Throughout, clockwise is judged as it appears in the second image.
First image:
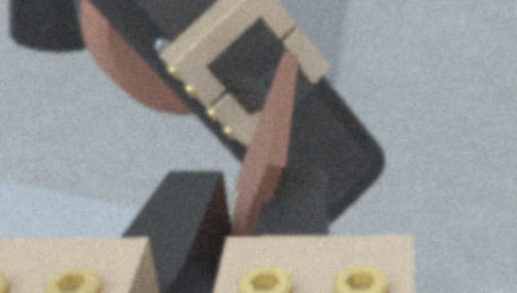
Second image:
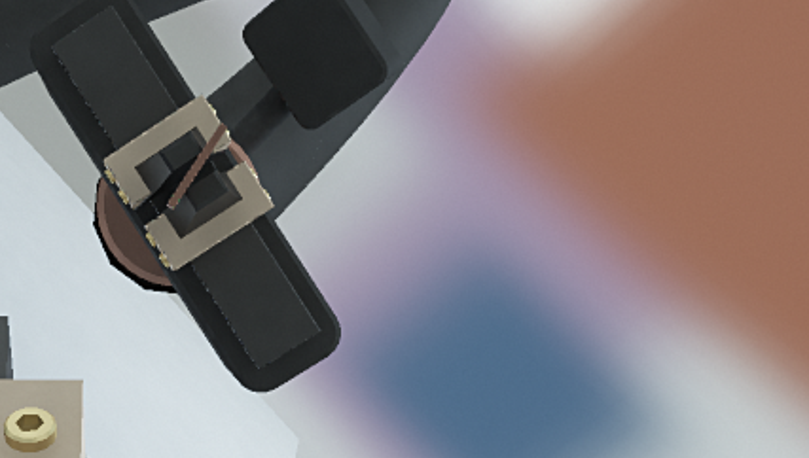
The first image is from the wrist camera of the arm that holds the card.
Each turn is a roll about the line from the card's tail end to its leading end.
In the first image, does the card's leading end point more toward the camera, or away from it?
Away
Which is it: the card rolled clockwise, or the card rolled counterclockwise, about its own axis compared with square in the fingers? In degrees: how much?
Counterclockwise, 23°
